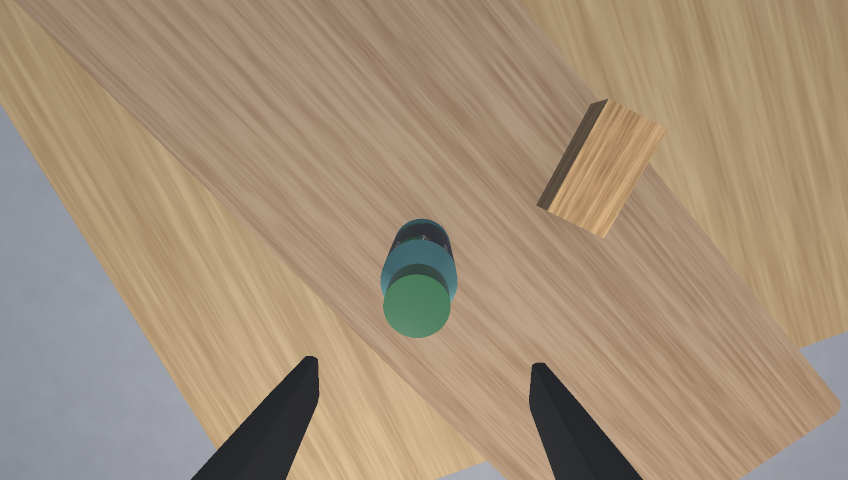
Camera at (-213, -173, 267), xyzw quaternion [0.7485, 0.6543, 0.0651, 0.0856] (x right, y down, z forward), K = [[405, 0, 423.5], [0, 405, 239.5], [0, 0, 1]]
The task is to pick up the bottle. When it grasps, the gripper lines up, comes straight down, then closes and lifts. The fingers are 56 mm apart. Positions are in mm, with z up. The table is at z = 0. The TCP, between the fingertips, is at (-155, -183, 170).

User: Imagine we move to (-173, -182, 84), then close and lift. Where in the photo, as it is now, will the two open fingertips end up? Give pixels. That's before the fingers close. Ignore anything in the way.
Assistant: (361, 240) and (482, 244)

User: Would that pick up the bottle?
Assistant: No
